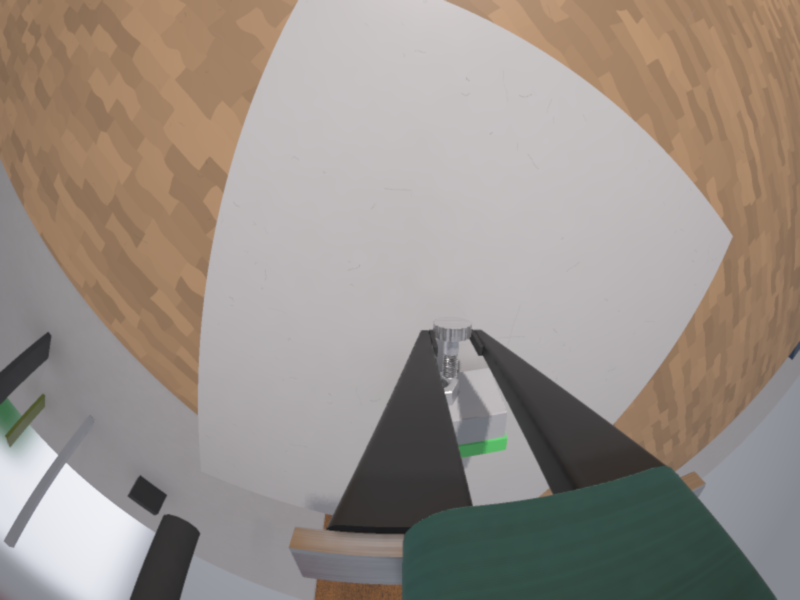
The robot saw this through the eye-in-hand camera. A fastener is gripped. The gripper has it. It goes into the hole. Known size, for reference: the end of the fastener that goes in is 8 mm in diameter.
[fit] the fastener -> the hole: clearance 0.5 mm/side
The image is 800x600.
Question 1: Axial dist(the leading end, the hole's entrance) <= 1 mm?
no

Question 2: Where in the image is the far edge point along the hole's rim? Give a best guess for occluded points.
[439, 377]

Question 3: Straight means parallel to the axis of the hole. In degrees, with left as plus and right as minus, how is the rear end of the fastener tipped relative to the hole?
-7°

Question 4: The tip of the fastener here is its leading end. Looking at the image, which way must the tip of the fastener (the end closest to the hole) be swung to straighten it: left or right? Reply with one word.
right

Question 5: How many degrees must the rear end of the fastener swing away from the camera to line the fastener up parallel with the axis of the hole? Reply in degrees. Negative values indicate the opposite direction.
-11

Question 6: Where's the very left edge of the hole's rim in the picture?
[431, 382]

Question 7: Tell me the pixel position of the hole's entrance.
[439, 382]

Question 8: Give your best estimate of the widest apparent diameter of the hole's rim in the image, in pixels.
16 px

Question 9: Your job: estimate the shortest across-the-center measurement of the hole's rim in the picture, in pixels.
10 px

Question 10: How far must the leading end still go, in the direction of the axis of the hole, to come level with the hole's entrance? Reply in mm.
8.3 mm

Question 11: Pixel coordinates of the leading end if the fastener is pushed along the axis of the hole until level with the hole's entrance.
[450, 387]

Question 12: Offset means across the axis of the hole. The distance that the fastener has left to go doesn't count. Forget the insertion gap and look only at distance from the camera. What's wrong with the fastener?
Too close to the camera.

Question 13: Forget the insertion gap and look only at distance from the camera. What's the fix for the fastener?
Move it away from the camera.

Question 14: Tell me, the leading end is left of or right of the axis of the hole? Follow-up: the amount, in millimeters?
right, 5.4 mm

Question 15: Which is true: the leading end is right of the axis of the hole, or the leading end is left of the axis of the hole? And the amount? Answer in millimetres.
right, 5.4 mm

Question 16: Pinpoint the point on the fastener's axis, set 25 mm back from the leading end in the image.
[452, 331]

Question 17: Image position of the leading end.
[449, 376]

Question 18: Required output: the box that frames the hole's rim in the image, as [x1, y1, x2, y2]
[431, 377, 447, 387]

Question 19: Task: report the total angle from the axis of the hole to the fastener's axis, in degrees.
13°
